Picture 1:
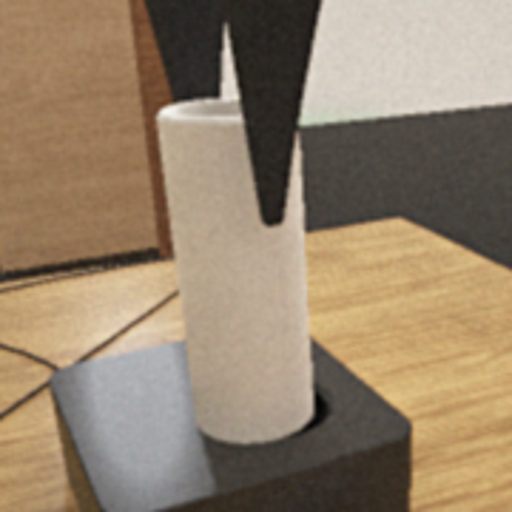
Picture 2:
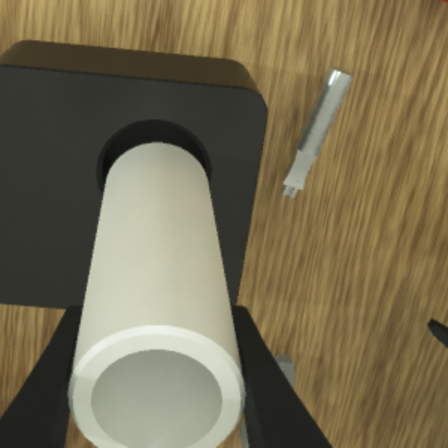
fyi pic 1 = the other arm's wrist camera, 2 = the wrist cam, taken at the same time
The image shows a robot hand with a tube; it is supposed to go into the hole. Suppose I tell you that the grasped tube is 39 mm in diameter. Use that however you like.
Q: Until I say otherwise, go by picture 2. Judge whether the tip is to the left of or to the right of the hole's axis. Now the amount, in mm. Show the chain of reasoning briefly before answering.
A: Tip at (156, 190), hole at (153, 173)
Gap along the axis ≈ 0.4 mm
Pushed straight in, it lands at (156, 189)
Its miss has a component of 3.1 px to the right
Scale that way ≈ 2.66 px/mm
Offset = 3.1 / 2.66 = 1.2 mm
=> 1.2 mm right
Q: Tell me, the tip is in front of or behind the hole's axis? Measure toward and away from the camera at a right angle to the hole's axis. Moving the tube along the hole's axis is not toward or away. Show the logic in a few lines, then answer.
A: Picture 2: tip at (156, 190), hole at (153, 173)
Picture 1: tip at (254, 411), hole at (270, 405)
Let g be the gap along the axis, d the offset away from picture 2's camera, and s the offset to the right in picture 2
s ≈ 1.2 mm
In picture 2 it looks 6.2 mm out along the axis: 0.43 g + 0.9 d - 0.01 s = 6.2
In picture 1 it looks -1.6 mm out along the axis: 0.87 g - 0.22 d - 0.44 s = -1.6
Solving: g = 0.5 mm, d = 6.7 mm
=> Behind
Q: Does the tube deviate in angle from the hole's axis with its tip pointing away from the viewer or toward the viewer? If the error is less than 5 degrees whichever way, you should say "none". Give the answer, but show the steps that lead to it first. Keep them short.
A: If it were straight, the tube would be seen about 27° from end-on
It's seen about 28° from end-on
Its tail end leans 28 - 27 = 1° away from the viewer, so its tip points toward the viewer
=> none
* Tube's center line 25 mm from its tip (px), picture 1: (248, 343)
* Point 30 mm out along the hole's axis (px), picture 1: (265, 323)
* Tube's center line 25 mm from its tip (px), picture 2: (156, 225)
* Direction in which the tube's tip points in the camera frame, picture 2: [0.00, -0.31, 0.95]
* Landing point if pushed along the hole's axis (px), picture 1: (254, 412)
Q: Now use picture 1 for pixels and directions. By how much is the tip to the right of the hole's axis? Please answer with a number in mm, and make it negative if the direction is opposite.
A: -5.5
